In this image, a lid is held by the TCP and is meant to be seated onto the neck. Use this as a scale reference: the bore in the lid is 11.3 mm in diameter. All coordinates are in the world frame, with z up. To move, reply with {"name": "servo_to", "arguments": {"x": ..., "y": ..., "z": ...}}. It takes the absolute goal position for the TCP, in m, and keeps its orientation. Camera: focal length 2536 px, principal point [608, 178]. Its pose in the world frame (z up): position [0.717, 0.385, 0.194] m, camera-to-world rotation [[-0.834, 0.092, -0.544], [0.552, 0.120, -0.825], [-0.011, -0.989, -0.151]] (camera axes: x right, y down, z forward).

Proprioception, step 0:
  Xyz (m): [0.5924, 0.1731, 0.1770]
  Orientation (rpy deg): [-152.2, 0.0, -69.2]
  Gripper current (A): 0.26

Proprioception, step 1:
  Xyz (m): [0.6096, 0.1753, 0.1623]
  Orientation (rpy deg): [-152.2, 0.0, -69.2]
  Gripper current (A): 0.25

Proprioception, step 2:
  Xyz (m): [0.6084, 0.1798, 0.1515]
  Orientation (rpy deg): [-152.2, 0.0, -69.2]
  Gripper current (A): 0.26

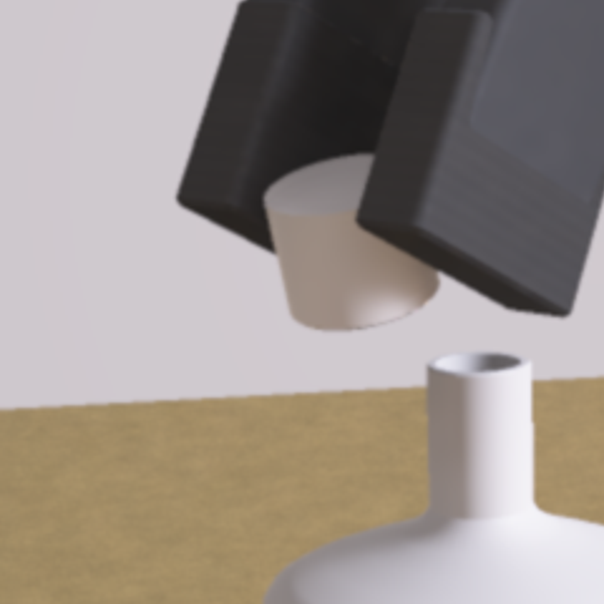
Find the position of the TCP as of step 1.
[0.6096, 0.1753, 0.1623]

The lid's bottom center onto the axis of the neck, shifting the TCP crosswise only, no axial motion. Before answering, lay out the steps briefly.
Now at [0.6084, 0.1798, 0.1515]
Move by [-0.0133, -0.0022, 0.0000]
x: 0.6084 - 0.0133 = 0.5951
y: 0.1798 - 0.0022 = 0.1776
z: 0.1515 + 0.0000 = 0.1515
=> {"name": "servo_to", "arguments": {"x": 0.5951, "y": 0.1776, "z": 0.1515}}

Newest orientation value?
[-152.2, 0.0, -69.2]

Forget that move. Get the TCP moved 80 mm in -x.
{"name": "servo_to", "arguments": {"x": 0.5284, "y": 0.1798, "z": 0.1515}}
